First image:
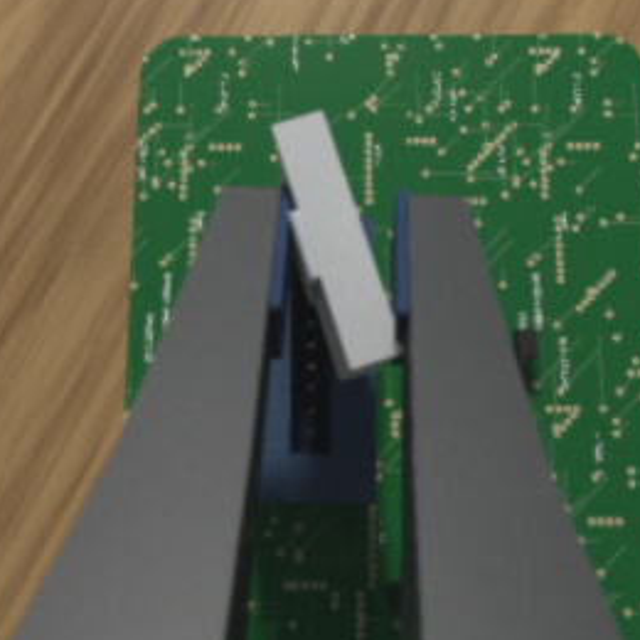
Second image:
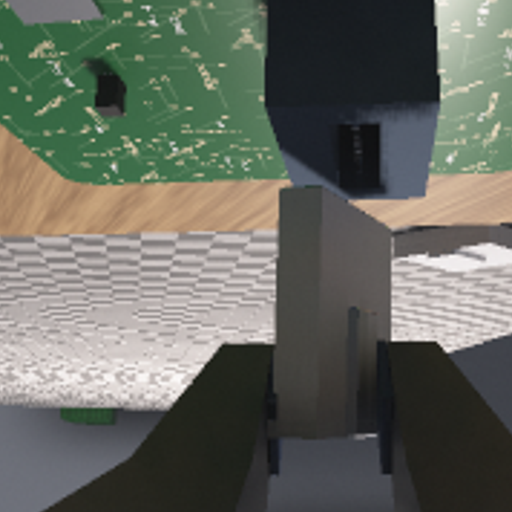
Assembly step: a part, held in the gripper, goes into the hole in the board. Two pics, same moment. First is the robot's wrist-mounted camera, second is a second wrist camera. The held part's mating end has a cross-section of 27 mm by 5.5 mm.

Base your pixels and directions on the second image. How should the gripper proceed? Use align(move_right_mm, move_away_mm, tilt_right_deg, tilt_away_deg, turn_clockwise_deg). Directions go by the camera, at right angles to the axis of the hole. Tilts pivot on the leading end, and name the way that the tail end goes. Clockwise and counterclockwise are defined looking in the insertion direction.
align(2.3, -9.9, 2, -2, 18)
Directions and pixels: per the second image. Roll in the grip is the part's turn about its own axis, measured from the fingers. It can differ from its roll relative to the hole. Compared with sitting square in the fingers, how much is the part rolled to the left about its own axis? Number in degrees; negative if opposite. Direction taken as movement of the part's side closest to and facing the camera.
21
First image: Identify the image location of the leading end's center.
[328, 281]
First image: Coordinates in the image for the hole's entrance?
[311, 355]
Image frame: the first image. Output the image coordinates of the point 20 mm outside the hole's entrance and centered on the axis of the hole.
[305, 343]
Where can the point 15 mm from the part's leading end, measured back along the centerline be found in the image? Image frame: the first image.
[332, 260]
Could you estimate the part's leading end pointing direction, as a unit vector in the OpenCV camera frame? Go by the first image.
[-0.03, 0.24, 0.97]
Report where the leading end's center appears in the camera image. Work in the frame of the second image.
[340, 208]
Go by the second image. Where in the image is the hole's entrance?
[357, 160]
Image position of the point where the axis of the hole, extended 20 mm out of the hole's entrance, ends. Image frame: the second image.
[361, 325]
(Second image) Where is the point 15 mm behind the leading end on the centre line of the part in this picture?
[338, 324]
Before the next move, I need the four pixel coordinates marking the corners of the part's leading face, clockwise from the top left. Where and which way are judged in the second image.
[279, 186], [322, 184], [392, 227], [355, 229]
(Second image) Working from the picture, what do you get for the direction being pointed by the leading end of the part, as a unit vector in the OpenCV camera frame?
[0.02, -0.98, 0.22]
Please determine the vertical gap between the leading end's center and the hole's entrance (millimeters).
3.6
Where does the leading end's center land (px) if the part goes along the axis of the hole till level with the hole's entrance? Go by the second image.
[340, 182]
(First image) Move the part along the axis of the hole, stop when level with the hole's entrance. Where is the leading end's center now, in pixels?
[329, 285]
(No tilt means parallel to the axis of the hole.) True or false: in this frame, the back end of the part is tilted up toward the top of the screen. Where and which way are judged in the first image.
True
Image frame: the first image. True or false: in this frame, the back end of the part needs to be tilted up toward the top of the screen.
False
